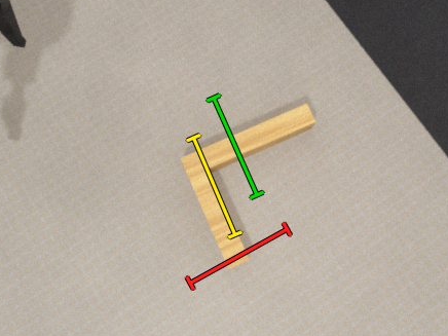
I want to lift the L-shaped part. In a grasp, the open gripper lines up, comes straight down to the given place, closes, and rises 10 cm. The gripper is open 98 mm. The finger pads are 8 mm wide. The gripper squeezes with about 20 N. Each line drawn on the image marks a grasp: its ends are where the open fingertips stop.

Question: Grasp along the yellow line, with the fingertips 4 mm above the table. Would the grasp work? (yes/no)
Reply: no
